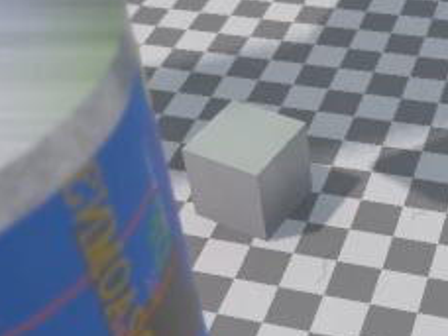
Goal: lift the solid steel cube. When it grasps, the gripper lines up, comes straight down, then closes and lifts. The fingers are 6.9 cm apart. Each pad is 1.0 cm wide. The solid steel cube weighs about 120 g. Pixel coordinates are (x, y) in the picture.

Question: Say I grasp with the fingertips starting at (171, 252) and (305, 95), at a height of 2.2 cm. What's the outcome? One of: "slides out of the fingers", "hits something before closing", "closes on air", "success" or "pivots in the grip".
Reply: success
